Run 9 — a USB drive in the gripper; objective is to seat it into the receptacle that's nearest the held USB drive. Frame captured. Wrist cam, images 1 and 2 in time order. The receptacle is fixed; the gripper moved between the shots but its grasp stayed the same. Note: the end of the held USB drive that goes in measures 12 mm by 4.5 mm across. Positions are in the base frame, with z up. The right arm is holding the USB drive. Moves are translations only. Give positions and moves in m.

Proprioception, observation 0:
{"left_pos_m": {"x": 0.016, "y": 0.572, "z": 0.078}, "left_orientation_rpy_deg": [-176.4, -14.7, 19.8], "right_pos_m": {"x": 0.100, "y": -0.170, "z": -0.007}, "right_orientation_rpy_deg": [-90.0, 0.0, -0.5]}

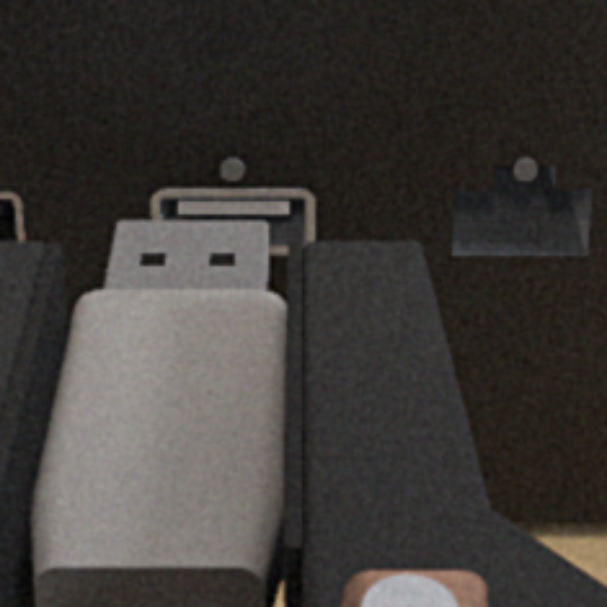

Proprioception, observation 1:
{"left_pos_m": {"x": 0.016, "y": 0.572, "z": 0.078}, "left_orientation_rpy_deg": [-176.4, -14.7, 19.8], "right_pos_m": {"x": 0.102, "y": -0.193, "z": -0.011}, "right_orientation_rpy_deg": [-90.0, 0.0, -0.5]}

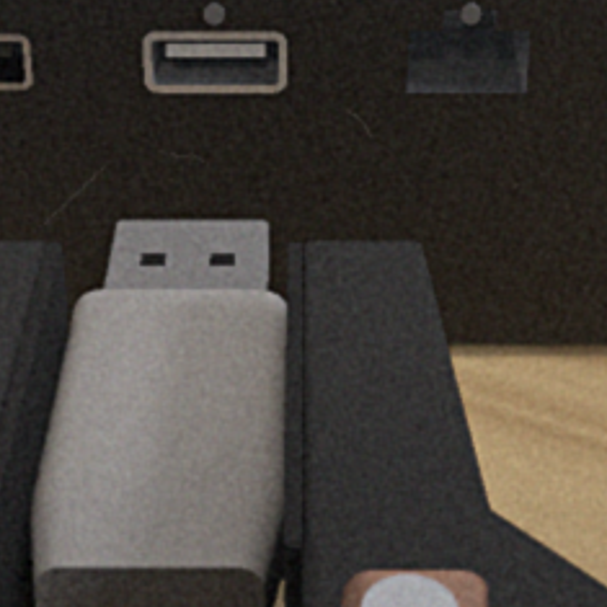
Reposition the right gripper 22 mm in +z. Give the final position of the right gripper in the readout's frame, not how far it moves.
{"x": 0.102, "y": -0.193, "z": 0.011}
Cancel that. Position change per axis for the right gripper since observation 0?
{"x": 0.002, "y": -0.023, "z": -0.004}
